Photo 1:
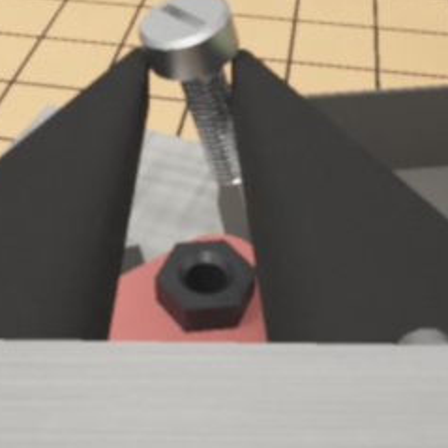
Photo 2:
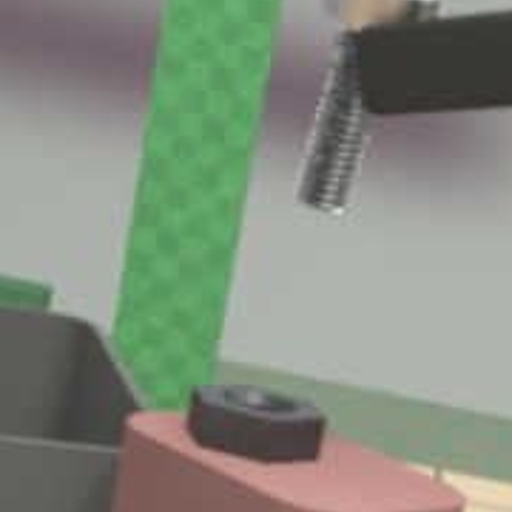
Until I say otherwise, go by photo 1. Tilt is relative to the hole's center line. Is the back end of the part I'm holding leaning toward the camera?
Yes.
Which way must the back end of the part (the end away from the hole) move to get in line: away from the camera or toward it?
Away from the camera
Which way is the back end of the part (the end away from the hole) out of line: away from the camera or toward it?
Toward it
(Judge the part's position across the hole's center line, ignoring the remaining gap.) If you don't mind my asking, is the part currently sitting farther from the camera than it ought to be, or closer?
closer
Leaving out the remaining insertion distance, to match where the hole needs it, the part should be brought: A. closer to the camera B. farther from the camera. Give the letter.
B
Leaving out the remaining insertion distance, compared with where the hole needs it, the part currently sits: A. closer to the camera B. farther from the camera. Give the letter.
A
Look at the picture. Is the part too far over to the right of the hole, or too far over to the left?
right
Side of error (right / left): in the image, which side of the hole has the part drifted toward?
Right
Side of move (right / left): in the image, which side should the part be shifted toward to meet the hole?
Left
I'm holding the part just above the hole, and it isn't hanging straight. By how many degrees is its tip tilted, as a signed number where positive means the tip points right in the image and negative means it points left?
15.4°
